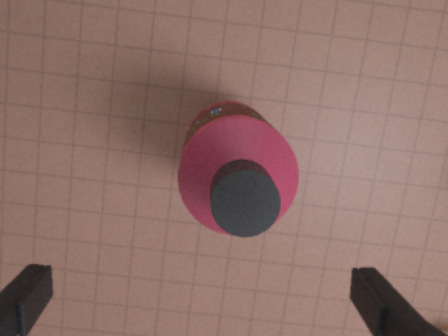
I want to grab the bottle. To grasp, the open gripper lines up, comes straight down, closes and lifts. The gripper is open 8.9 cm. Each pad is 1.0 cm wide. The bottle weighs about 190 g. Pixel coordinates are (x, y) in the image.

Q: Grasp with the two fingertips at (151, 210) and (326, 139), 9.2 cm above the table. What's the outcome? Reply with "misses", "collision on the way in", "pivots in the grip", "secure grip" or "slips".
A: secure grip
